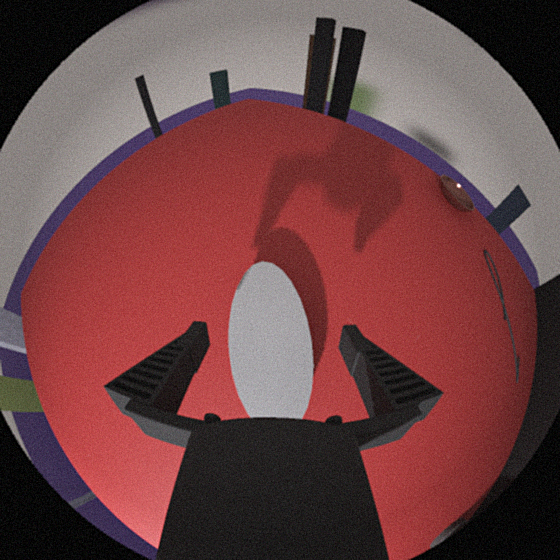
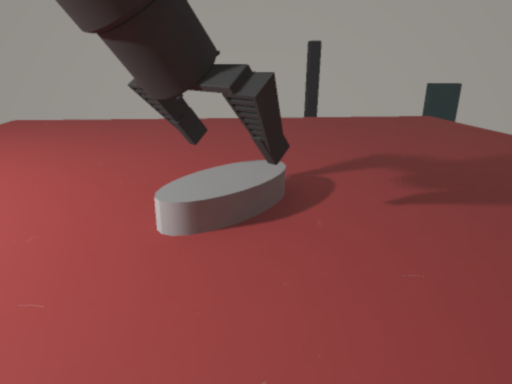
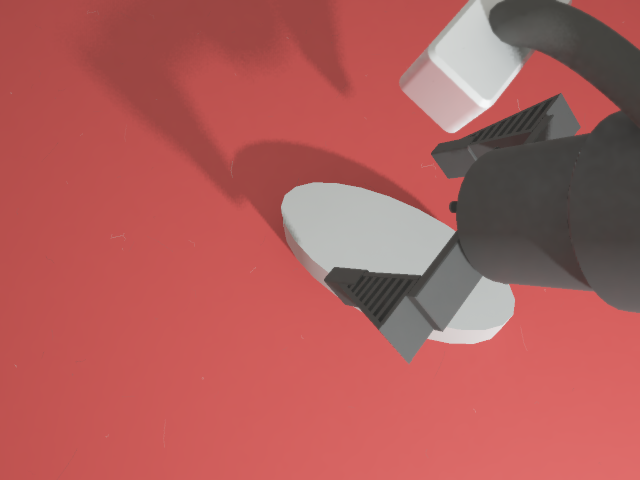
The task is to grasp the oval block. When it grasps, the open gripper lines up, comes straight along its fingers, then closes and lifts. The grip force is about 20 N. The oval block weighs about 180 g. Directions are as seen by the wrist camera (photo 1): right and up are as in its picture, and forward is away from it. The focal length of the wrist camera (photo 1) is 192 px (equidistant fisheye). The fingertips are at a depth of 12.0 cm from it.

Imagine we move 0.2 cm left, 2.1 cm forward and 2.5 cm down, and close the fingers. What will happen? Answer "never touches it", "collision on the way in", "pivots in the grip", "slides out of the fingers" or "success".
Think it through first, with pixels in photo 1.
Open fingertips: (218, 356) and (328, 359)
Their height above the table: 2.5 cm
Way in: clear.
The fingers overlap it by 0.8 cm from their tips.
Width at the pads: 6.5 cm
Once gripped, the pads press on it about 10° from head-on.
Weight: about 180 g
Center of mass: (270, 347)
The pads can hold that.
Answer: success
